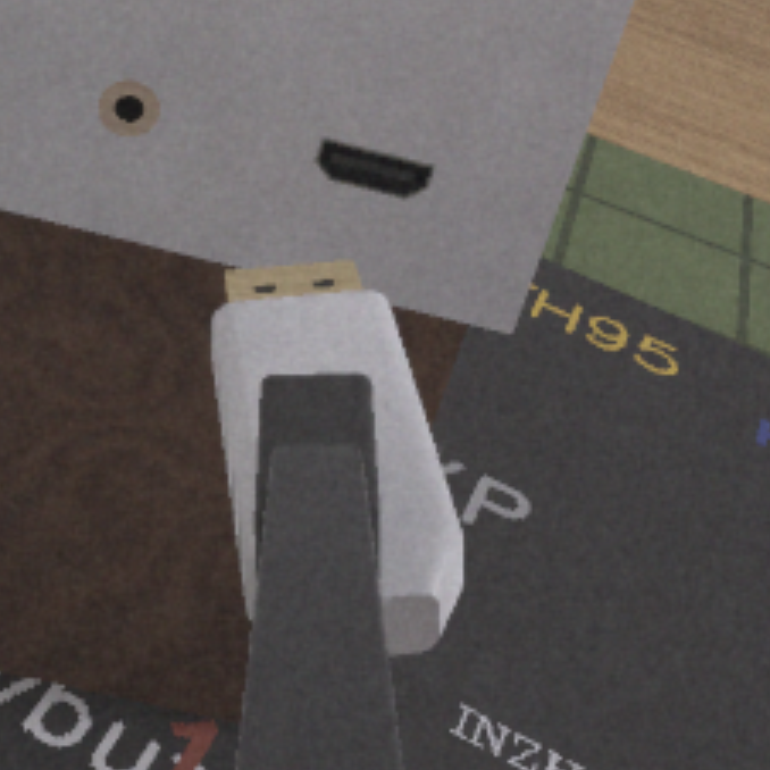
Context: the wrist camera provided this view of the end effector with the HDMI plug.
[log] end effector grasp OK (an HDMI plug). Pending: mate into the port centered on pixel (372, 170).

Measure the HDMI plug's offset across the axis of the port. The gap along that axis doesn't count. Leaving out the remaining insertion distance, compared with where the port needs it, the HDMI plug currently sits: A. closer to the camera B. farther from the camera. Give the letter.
A

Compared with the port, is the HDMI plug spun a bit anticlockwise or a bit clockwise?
anticlockwise

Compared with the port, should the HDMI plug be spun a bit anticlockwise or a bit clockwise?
clockwise

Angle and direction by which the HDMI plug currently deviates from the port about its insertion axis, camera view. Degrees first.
16° counterclockwise

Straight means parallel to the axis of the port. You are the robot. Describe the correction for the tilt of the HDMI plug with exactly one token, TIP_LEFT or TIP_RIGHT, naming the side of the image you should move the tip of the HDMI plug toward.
TIP_RIGHT

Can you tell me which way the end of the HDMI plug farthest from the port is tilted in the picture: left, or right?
Right

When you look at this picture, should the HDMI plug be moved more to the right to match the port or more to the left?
right

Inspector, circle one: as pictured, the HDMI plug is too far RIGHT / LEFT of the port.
Left

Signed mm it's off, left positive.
10 mm
